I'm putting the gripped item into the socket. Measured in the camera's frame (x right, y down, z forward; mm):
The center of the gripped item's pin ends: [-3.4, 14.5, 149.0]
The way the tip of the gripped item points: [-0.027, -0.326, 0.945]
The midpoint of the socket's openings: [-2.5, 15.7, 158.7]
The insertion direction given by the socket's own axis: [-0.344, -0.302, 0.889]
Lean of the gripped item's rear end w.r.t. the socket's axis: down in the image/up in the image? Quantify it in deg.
0°

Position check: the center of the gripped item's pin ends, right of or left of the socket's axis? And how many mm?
left, 3.8 mm

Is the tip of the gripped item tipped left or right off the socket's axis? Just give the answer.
right

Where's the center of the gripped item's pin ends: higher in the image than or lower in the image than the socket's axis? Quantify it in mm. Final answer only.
higher, 4.2 mm
